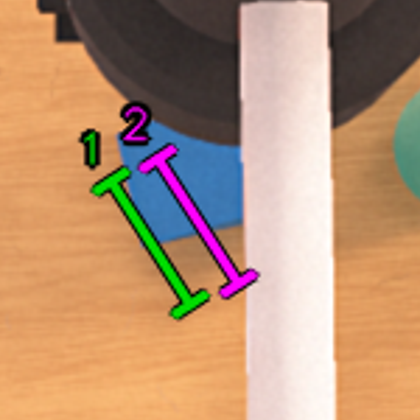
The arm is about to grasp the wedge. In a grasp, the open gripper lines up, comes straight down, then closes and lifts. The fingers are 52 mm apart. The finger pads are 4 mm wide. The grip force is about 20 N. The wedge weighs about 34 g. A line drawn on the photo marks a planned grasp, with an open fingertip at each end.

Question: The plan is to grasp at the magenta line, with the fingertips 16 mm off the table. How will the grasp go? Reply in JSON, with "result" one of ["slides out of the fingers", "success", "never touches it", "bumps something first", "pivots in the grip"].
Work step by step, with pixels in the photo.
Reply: Open fingertips: (157, 158) and (238, 283)
Way in: a finger hits the wedge at (161, 156).
Answer: {"result": "bumps something first"}
